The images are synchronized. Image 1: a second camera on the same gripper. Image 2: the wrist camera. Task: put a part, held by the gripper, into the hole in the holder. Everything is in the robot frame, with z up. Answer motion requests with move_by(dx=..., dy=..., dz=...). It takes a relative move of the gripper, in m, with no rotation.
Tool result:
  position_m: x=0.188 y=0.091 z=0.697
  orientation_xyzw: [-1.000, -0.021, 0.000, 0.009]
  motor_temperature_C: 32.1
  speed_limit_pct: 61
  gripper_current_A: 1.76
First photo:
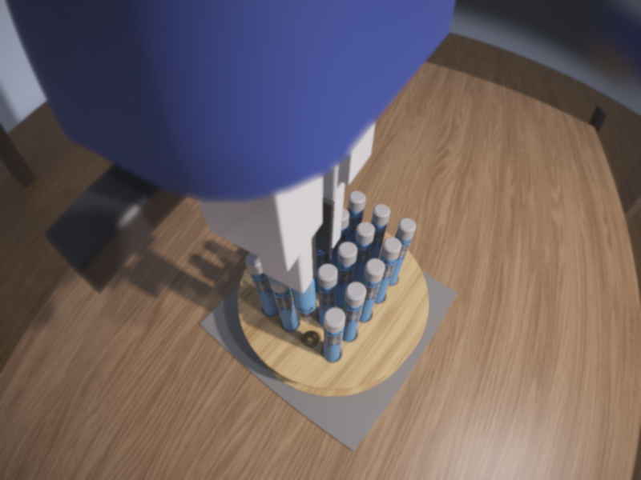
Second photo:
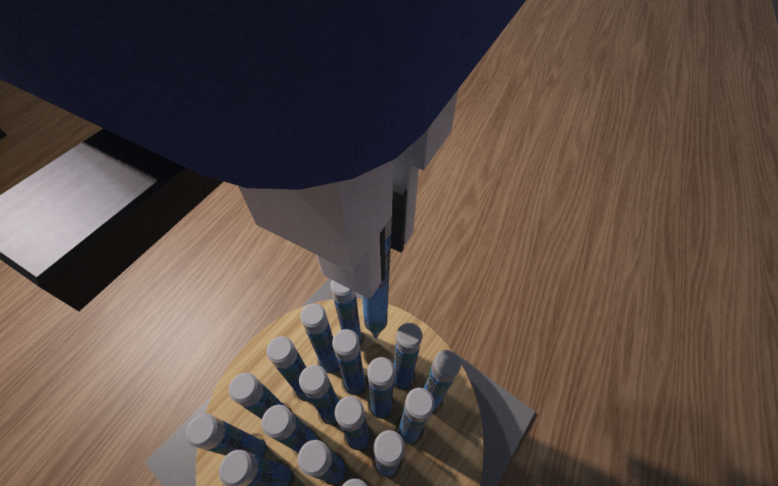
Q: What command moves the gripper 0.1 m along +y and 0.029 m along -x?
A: move_by(dx=-0.029, dy=0.100, dz=0.000)

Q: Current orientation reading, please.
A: [-1.000, -0.021, 0.000, 0.009]
